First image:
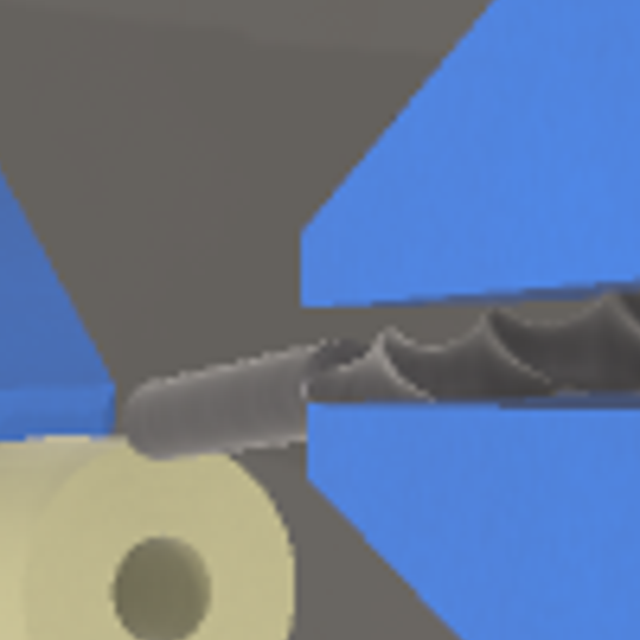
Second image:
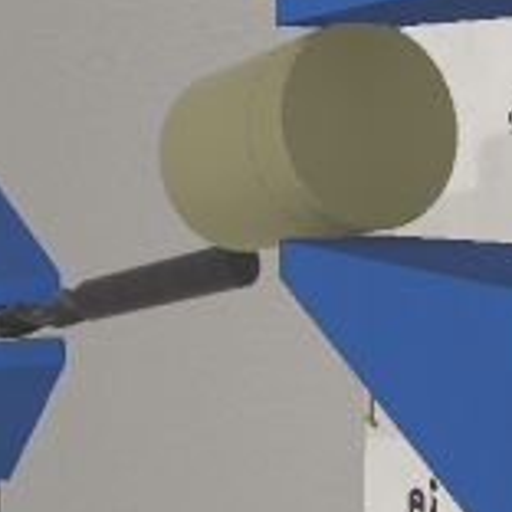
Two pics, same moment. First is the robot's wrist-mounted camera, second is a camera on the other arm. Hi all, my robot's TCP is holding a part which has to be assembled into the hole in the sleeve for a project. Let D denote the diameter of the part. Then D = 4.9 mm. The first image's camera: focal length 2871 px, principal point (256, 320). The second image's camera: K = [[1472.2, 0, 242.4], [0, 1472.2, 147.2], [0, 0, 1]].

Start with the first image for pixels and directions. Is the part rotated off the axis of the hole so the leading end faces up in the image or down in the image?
down

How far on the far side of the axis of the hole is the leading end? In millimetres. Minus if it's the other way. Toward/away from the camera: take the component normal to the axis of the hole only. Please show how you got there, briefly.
The first image: leading end at (158, 421), hole at (162, 591)
The second image: leading end at (244, 262), hole at (242, 159)
Let g be the gap along the axis, d the offset away from the first image's camera, and s the offset downward in the first image
s ≈ -10.4 mm
In the first image it looks -1.5 mm out along the axis: 0.46 g + 0.88 d + 0.06 s = -1.5
In the second image it looks 2.6 mm out along the axis: 0.49 g - 0.86 d - 0.09 s = 2.6
Solving: g = 0.9 mm, d = -1.4 mm
So: -1.4

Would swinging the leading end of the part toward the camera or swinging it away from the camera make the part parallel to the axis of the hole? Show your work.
If it were straight, the part would be seen about 27° from end-on
It's seen about 19° from end-on
Its rear end leans 27 - 19 = 8° toward the camera, so its leading end points away from the camera
So: toward
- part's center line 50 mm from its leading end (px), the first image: (508, 356)
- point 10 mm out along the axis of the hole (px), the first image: (240, 600)
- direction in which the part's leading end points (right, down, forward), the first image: [-0.35, 0.09, 0.93]
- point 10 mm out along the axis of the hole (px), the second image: (198, 171)
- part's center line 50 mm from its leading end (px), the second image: (12, 319)
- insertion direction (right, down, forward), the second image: [0.48, -0.14, -0.87]
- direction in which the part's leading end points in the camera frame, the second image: [0.59, -0.21, -0.78]
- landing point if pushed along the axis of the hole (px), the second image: (248, 262)
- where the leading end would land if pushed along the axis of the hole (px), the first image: (152, 421)
